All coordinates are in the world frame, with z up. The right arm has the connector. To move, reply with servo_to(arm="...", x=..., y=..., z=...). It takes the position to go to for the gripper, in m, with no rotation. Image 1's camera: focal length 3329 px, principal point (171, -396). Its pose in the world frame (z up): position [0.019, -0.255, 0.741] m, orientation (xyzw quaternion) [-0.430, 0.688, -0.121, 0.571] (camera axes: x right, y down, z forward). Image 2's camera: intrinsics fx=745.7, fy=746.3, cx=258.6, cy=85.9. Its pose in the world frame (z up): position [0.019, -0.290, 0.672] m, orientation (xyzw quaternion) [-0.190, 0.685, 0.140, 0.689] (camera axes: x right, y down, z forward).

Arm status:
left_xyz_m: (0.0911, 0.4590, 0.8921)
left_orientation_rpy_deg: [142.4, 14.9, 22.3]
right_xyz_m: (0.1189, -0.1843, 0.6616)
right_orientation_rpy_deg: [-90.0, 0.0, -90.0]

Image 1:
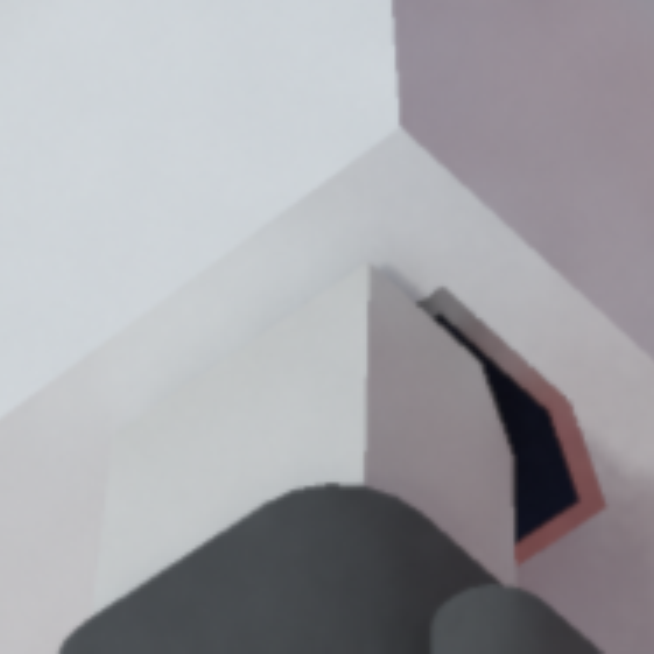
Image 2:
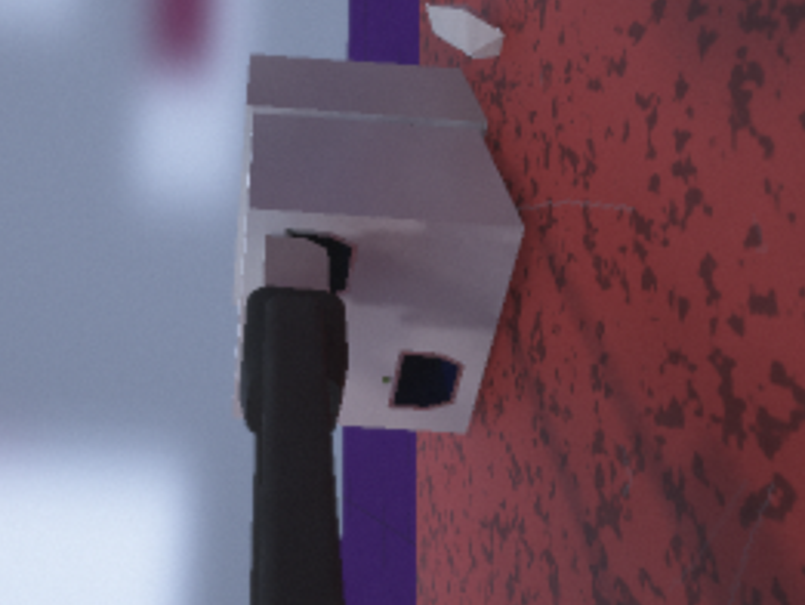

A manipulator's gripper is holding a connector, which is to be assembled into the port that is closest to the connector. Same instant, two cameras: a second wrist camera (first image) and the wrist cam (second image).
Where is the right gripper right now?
(0.1189, -0.1843, 0.6616)

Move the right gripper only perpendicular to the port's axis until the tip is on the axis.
servo_to(arm="right", x=0.1189, y=-0.1841, z=0.6564)
